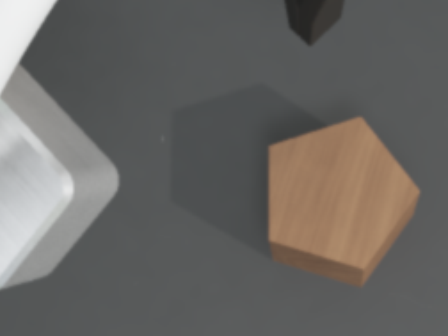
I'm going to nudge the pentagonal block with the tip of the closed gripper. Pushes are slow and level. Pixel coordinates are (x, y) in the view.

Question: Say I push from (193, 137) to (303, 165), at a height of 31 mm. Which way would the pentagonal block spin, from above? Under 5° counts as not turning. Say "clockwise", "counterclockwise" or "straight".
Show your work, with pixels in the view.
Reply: In the view, it goes mostly right.
The center of mass is at (336, 204). Projected to the push's height, it's at (336, 195).
The push's line passes above the center of mass.
Pushing right, above the center of mass, turns it clockwise.
Answer: clockwise
